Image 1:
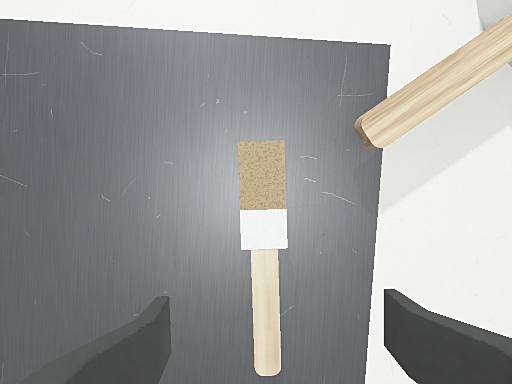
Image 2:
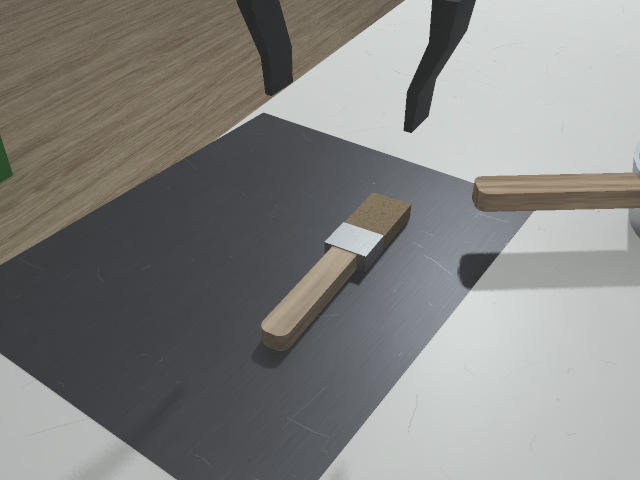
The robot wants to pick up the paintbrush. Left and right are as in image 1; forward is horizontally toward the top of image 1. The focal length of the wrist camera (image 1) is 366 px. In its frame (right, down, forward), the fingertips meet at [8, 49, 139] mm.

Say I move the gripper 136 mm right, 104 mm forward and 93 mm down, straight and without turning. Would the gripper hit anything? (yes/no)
yes

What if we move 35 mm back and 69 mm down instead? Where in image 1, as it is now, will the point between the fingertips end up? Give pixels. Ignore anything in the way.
[267, 331]

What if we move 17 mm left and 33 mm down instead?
[235, 292]
